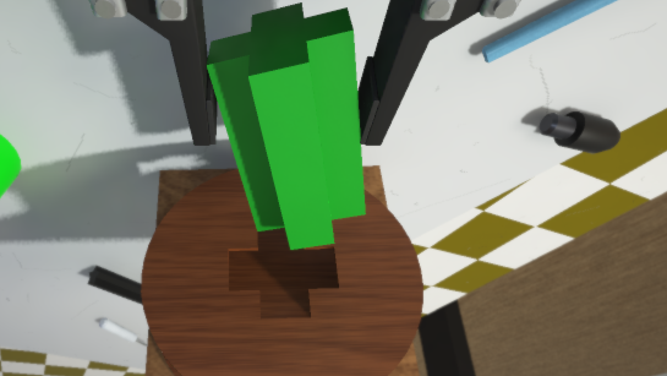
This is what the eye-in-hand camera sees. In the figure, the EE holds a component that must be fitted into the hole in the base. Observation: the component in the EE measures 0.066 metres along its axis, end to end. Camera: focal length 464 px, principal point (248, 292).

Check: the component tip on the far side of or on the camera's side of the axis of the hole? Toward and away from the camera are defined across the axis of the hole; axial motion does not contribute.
Far side
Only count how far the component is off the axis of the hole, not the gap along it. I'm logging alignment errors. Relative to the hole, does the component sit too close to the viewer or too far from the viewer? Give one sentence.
It sits too far from the viewer.
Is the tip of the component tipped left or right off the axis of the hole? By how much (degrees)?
Right, 16°
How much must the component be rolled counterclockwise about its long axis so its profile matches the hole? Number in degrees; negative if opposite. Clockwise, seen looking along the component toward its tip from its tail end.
+1
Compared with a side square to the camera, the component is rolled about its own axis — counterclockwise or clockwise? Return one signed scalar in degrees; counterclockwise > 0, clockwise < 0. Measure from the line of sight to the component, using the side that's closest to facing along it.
-4
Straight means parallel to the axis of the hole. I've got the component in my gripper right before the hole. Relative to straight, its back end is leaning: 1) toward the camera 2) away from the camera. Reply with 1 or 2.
2
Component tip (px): (309, 209)
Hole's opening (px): (282, 268)
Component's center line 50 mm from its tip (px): (287, 89)
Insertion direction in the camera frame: [0.00, 0.43, 0.90]
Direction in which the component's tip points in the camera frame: [0.24, 0.62, 0.74]
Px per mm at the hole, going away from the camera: 2.1
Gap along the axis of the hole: 20.4 mm
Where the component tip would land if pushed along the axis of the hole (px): (303, 237)
